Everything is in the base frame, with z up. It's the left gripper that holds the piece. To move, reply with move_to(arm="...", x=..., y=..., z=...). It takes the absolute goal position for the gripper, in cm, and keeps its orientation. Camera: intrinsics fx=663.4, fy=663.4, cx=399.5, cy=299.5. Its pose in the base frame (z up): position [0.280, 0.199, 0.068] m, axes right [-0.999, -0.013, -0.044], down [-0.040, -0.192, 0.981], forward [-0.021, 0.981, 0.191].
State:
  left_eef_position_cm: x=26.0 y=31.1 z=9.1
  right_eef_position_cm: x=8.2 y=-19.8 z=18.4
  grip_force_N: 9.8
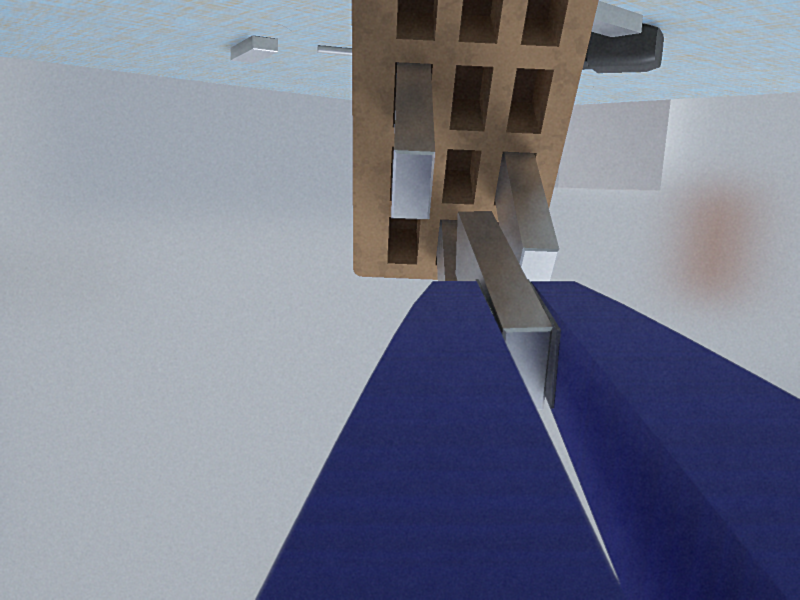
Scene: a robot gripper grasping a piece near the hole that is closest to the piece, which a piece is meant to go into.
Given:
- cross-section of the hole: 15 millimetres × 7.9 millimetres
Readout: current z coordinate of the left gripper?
9.1 cm
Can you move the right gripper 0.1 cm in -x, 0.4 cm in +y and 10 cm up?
move_to(arm="right", x=8.1, y=-19.4, z=28.4)
